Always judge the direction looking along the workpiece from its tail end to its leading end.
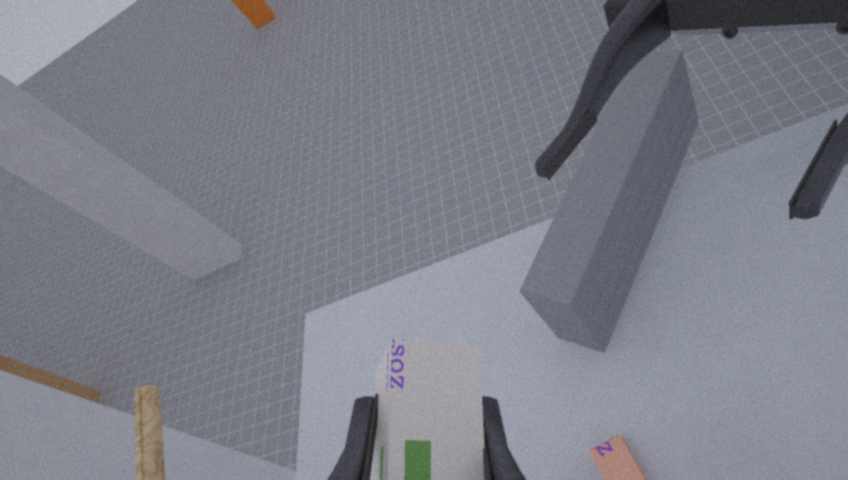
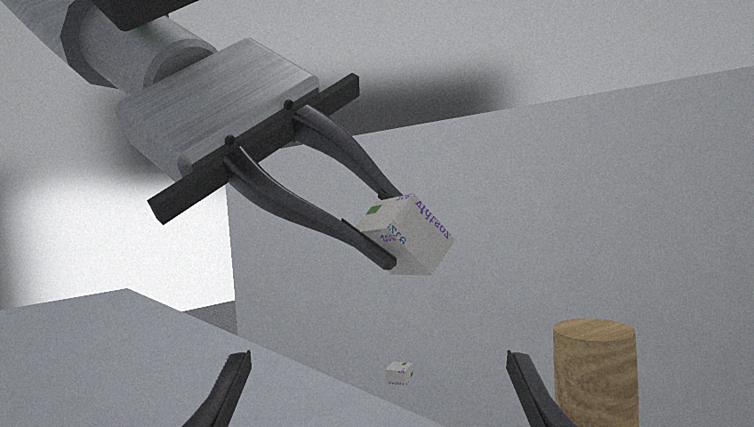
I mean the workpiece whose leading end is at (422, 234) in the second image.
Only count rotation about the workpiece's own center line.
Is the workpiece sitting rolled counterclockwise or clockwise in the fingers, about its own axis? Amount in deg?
11° clockwise
